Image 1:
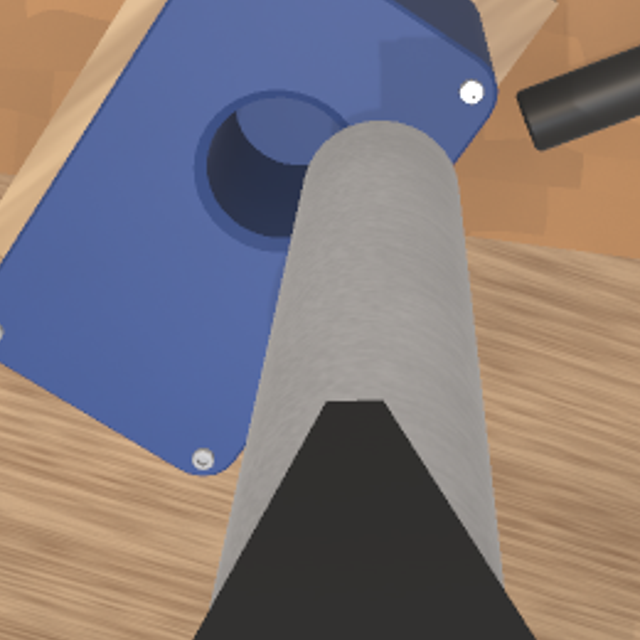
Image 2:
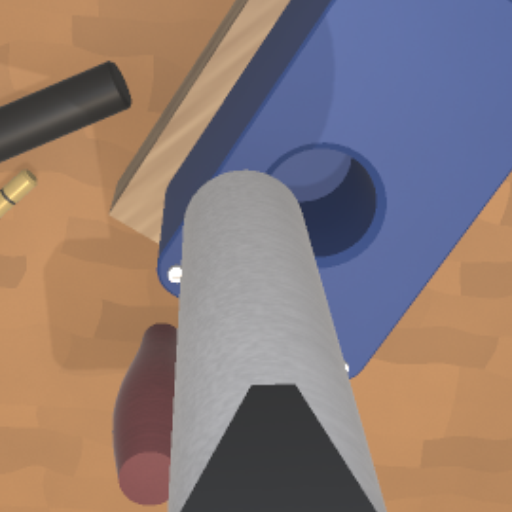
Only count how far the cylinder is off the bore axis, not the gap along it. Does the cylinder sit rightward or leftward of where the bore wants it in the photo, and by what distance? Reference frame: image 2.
Leftward, 17.8 mm

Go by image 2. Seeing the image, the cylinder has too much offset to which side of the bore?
The left
